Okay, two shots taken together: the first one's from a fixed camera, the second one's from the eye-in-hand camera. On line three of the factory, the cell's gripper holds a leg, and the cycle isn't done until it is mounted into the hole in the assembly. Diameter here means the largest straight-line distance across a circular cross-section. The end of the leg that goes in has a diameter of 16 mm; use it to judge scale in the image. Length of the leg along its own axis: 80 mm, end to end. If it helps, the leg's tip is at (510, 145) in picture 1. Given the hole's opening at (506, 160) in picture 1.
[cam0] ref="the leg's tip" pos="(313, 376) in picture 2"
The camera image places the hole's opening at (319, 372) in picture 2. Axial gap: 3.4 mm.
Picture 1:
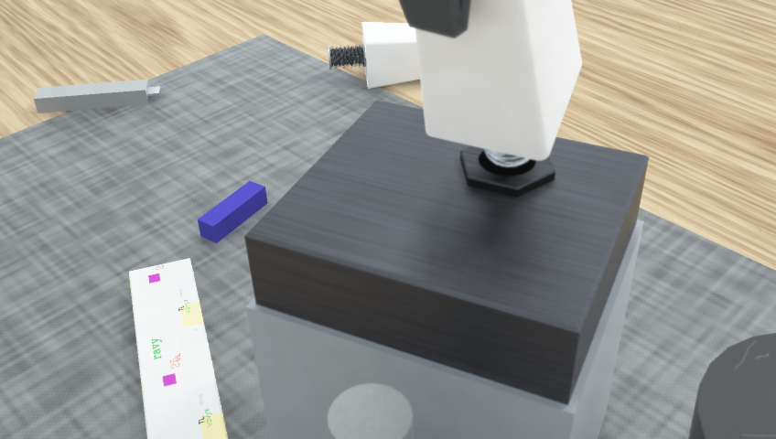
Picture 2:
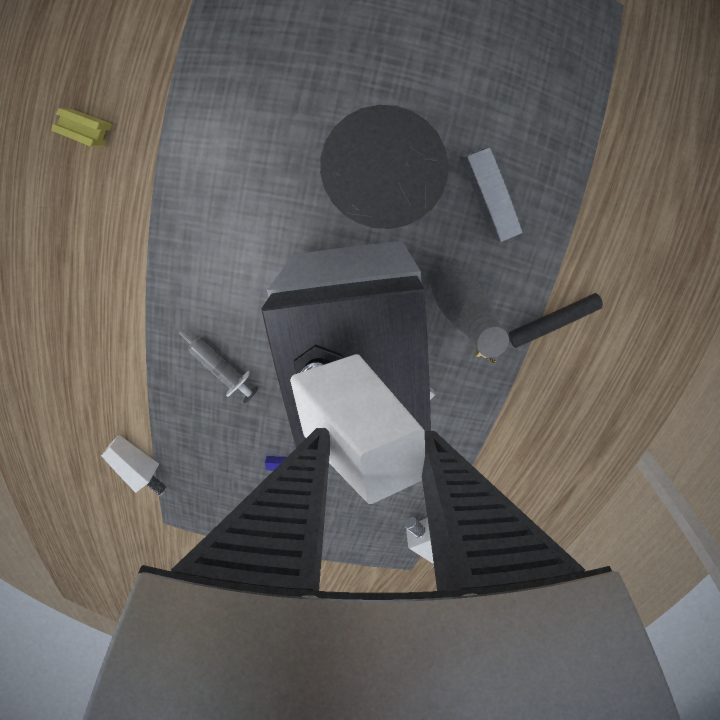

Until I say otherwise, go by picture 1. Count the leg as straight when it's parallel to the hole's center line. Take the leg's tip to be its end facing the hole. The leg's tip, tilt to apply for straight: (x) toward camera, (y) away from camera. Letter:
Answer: x
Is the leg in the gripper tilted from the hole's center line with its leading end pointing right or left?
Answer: Right
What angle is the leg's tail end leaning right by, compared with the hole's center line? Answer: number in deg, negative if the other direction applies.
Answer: -7
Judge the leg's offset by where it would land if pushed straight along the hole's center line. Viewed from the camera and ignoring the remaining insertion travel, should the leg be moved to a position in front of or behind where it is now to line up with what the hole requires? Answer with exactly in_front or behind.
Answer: in_front
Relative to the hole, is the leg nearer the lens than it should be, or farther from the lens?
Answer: Farther
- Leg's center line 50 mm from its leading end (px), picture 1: (494, 30)
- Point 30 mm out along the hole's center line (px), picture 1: (513, 65)
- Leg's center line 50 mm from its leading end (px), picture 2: (357, 425)
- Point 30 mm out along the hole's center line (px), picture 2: (314, 405)
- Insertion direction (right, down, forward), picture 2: [0.01, -0.43, 0.90]
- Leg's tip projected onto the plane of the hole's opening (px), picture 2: (314, 373)
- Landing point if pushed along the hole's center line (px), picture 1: (510, 155)
